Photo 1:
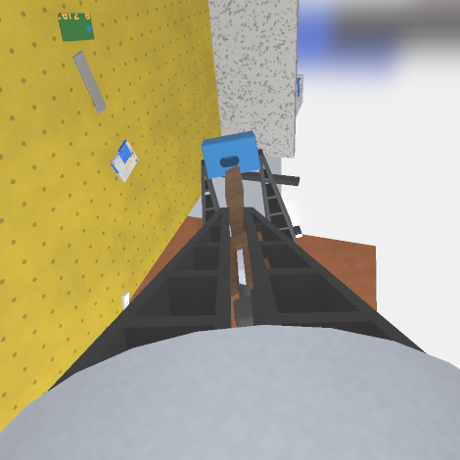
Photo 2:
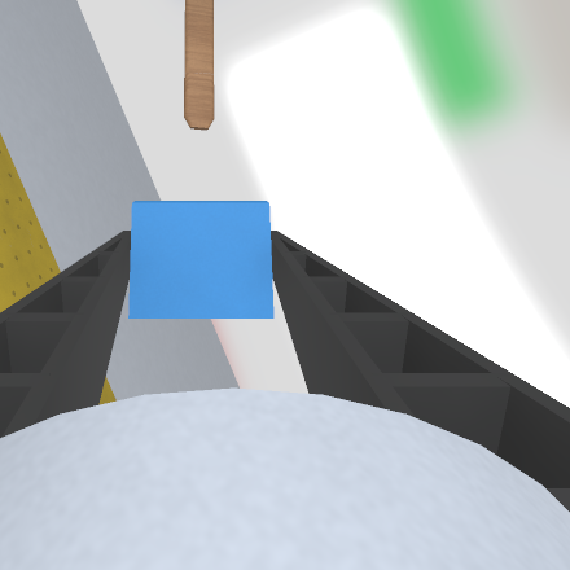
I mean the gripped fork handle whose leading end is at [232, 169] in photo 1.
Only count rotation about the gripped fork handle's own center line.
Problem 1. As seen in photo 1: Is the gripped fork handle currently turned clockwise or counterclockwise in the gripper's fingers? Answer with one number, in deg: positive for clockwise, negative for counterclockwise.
-24
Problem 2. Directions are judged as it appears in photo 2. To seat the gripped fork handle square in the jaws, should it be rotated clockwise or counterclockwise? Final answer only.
counterclockwise
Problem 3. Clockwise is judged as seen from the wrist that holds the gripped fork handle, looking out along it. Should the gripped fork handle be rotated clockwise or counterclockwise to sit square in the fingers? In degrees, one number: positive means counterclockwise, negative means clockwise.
-24
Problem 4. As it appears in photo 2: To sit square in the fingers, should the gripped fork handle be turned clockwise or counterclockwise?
counterclockwise
